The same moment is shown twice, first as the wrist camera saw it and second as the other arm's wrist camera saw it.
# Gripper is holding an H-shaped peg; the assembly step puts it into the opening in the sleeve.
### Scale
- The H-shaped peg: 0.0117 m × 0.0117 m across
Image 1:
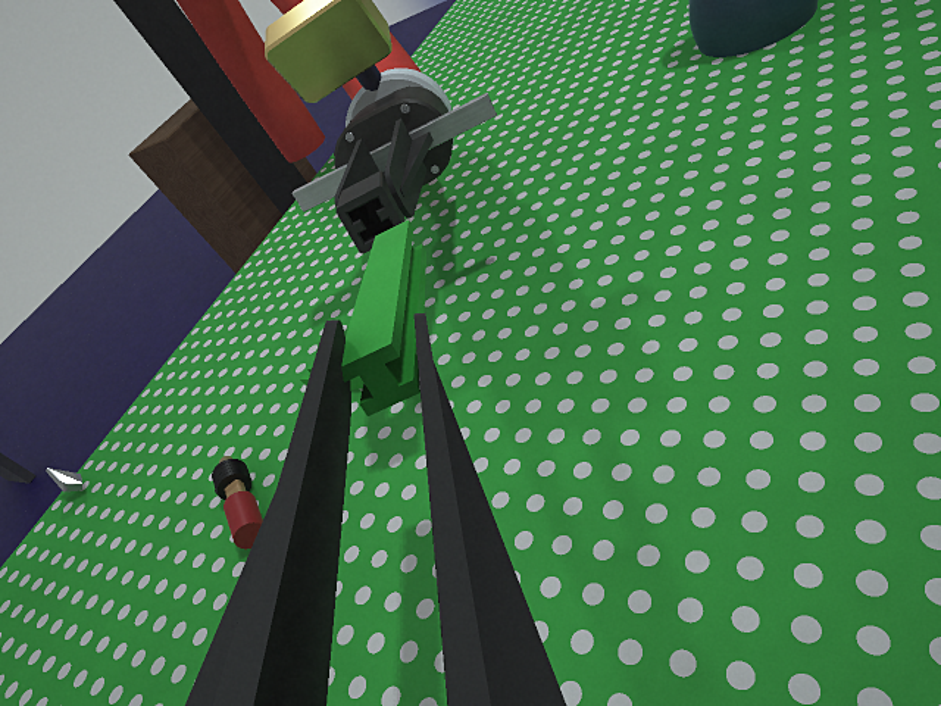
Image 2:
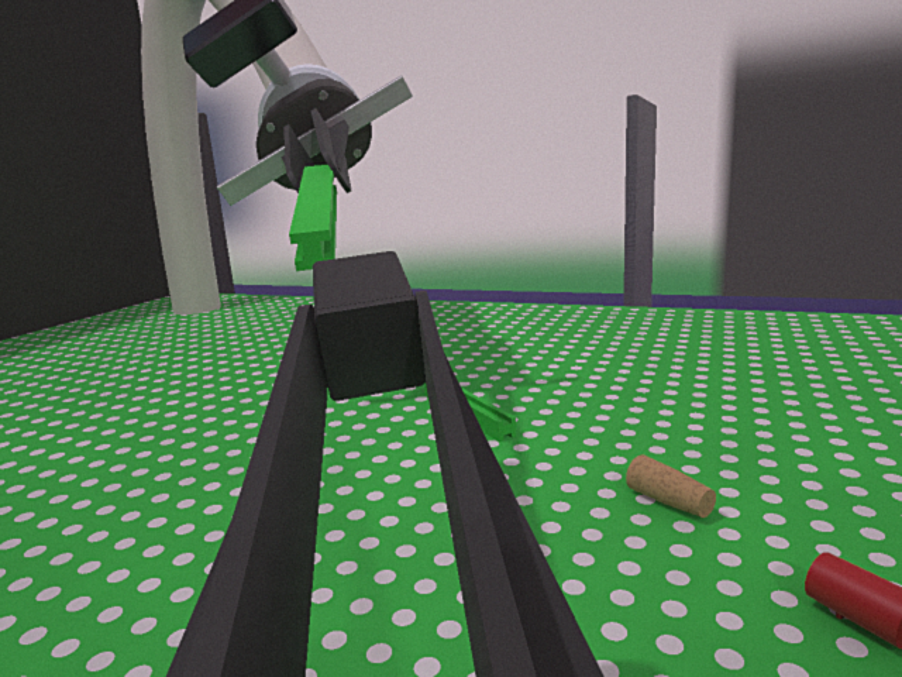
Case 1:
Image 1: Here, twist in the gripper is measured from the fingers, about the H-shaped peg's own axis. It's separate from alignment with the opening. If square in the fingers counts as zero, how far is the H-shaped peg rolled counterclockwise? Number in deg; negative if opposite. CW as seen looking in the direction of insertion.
+24
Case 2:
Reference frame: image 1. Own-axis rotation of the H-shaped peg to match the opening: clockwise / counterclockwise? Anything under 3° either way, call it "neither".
neither
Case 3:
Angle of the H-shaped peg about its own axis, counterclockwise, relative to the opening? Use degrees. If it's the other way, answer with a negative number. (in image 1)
0
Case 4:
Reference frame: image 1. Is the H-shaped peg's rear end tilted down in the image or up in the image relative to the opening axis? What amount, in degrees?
0°
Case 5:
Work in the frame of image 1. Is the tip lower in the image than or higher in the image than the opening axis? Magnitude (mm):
3 mm higher
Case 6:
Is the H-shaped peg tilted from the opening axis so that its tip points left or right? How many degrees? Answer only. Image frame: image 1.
4° right
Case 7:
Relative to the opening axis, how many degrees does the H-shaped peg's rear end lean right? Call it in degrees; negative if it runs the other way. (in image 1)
-4
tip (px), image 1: [401, 244]
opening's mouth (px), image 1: [371, 220]
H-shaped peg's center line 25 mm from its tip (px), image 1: [396, 271]
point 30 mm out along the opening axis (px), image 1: [368, 244]
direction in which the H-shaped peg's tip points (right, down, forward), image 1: [-0.05, -0.45, 0.89]
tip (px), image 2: [312, 250]
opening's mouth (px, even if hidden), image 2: [360, 295]
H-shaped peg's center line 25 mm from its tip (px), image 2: [315, 225]
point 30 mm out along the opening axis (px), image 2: [351, 255]
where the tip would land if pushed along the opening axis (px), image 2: [314, 307]
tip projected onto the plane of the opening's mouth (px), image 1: [399, 210]
